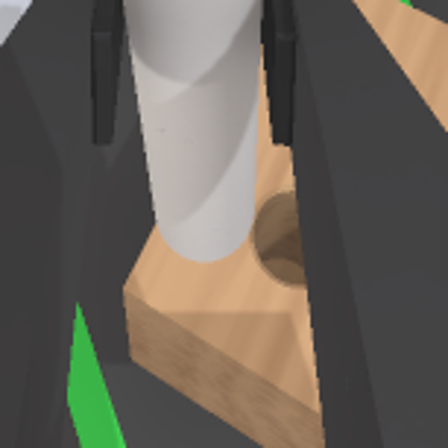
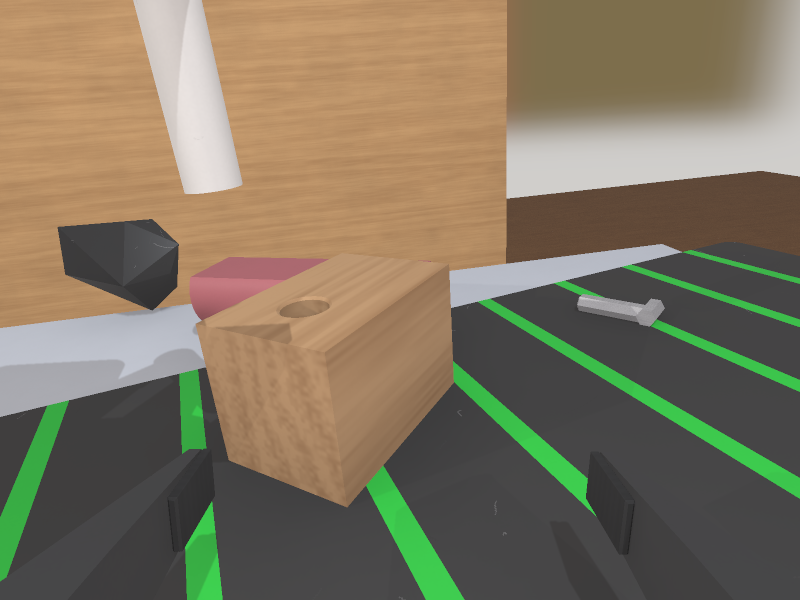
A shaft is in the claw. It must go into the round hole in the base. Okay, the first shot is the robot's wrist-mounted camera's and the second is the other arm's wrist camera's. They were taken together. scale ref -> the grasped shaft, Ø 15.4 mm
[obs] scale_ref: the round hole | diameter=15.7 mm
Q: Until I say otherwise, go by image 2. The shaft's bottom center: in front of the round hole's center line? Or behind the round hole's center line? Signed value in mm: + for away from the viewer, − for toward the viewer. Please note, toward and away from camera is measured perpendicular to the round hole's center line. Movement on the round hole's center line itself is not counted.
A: -1.8
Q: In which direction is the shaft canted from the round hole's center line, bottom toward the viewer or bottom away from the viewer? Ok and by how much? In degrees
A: 1 deg toward
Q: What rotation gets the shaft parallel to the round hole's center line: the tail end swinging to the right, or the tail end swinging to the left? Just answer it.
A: Right
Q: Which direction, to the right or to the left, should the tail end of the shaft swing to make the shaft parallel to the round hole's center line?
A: Right
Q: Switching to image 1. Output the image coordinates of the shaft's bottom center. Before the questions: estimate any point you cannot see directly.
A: (204, 206)
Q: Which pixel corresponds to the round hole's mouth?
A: (295, 234)
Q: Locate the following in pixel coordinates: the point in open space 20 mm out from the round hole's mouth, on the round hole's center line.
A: (304, 196)
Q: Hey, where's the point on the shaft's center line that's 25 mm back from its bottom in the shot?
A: (201, 142)
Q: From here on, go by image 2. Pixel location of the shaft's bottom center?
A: (214, 188)
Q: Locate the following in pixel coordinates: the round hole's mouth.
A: (304, 306)
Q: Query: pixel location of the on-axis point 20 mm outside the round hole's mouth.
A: (294, 245)
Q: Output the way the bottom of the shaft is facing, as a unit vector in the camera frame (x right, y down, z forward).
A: [0.11, 0.92, 0.37]
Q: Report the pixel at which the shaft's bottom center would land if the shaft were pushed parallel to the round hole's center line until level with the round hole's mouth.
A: (241, 319)
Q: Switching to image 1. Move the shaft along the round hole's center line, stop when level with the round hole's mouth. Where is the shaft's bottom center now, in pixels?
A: (200, 282)
